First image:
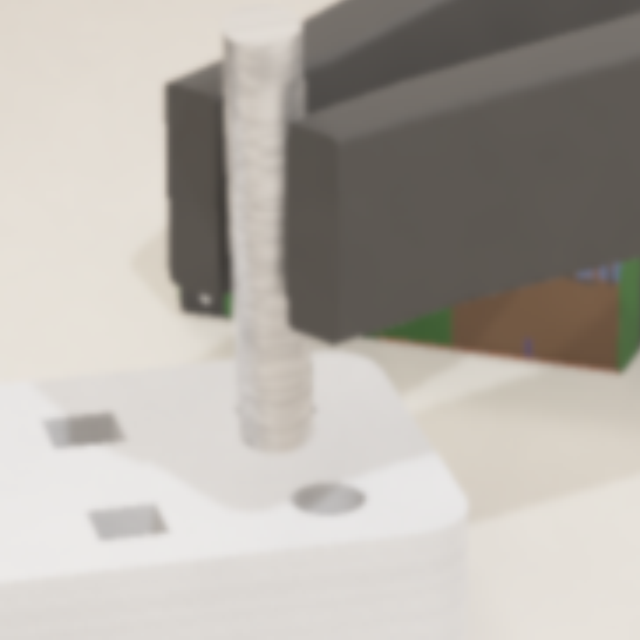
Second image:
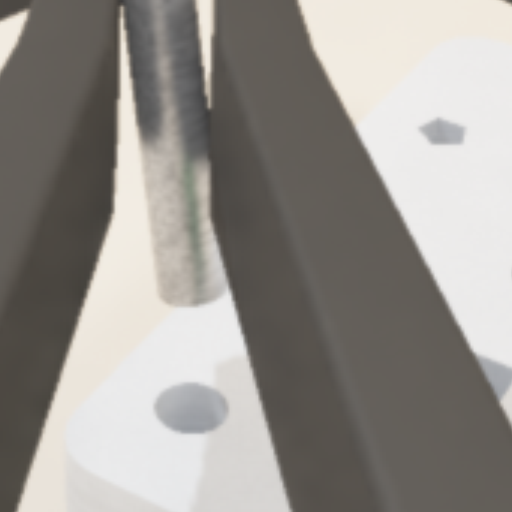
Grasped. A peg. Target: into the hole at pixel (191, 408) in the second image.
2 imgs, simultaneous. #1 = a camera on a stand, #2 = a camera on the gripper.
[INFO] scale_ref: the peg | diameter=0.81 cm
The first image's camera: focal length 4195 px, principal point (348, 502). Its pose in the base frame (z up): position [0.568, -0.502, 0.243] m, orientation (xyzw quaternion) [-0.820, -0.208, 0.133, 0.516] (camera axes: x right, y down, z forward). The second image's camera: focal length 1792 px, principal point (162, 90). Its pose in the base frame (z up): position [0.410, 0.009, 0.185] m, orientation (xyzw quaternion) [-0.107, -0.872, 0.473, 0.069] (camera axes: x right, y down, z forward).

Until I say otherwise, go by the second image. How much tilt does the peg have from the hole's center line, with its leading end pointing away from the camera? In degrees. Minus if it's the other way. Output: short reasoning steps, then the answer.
If it were straight, the peg would be seen about 51° from end-on
It's seen about 60° from end-on
Its back end leans 60 - 51 = 9° farther from the camera, so its leading end points closer to the camera
Answer: -9

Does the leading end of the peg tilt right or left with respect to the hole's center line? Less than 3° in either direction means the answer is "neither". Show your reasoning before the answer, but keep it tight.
Leading end at (192, 289)
30 mm back along its center line: (164, 48)
If it were straight, that would be at (200, 67)
The difference has a component of 37.0 px left
At about 9.37 px/mm, that's 37.0 / 9.37 = 3.9 mm
Its back end leans asin(3.9 / 30) = 7° that way, so its leading end points right
Answer: Right

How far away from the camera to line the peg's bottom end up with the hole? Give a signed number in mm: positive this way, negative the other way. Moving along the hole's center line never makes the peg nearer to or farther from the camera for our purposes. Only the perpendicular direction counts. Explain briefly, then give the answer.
The second image: leading end at (192, 289), hole at (191, 408)
The first image: leading end at (276, 431), hole at (328, 499)
Let g be the gap along the axis, d the offset away from the second image's camera, and s the offset to the right in the second image
s ≈ -0.4 mm
In the second image it looks 13.4 mm out along the axis: 0.73 g + 0.68 d = 13.4
In the first image it looks 7.3 mm out along the axis: 0.9 g - 0.3 d + 0.31 s = 7.3
Solving: g = 10.9 mm, d = 8.0 mm
Answer: -8.0

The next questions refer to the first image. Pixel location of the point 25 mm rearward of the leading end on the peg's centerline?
(269, 237)

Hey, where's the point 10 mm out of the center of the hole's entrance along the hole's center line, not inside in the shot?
(327, 416)

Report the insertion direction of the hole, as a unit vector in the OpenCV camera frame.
[0.00, 0.90, 0.43]

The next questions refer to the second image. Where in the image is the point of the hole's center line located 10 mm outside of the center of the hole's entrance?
(193, 341)

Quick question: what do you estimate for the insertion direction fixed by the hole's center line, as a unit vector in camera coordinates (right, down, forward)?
[-0.02, 0.84, 0.54]

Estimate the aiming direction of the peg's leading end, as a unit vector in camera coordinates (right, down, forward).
[0.11, 0.91, 0.40]

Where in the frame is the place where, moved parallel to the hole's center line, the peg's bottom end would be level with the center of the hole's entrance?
(189, 360)

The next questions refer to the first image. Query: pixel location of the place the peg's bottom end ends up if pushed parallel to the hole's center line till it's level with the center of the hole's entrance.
(277, 522)

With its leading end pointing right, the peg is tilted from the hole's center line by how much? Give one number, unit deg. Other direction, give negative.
1
